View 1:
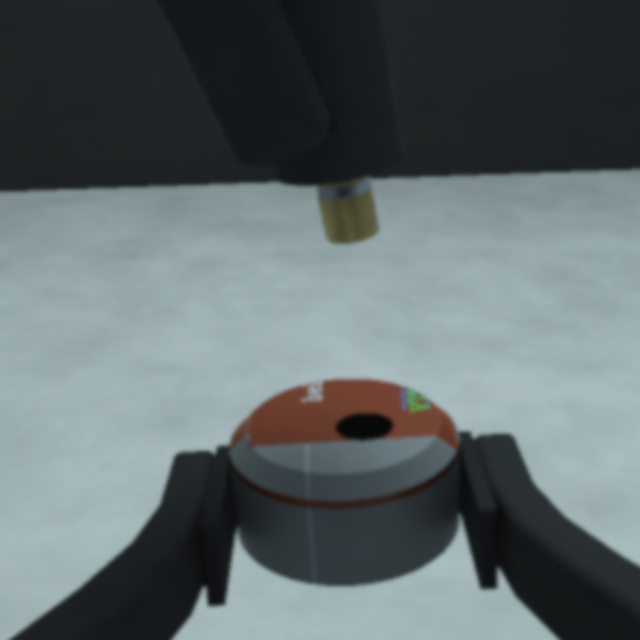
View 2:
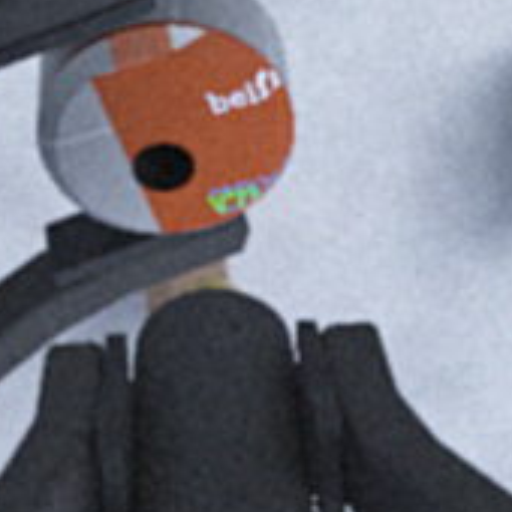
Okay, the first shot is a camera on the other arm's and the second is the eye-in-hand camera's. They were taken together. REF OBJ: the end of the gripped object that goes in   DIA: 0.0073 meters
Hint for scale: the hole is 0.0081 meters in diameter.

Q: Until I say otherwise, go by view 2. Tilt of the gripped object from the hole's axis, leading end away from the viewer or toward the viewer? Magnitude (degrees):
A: Away, 7.6°
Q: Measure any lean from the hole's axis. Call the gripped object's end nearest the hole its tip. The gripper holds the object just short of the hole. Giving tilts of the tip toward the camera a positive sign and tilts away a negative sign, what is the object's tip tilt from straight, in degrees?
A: -7.6°
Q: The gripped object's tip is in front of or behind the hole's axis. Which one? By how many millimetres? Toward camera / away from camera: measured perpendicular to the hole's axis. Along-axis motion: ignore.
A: In front, 1.6 mm
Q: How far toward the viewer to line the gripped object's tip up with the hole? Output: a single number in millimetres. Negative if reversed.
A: -1.6
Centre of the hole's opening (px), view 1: (364, 426)
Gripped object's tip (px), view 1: (352, 234)
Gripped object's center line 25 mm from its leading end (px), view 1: (317, 44)
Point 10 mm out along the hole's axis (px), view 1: (361, 361)
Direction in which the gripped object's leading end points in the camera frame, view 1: [0.17, 0.90, 0.41]
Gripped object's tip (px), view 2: (210, 300)
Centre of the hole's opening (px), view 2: (163, 167)
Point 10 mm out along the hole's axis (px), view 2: (165, 219)
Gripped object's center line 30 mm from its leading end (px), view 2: (221, 481)
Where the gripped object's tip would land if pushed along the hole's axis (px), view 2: (200, 155)
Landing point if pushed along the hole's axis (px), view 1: (361, 409)
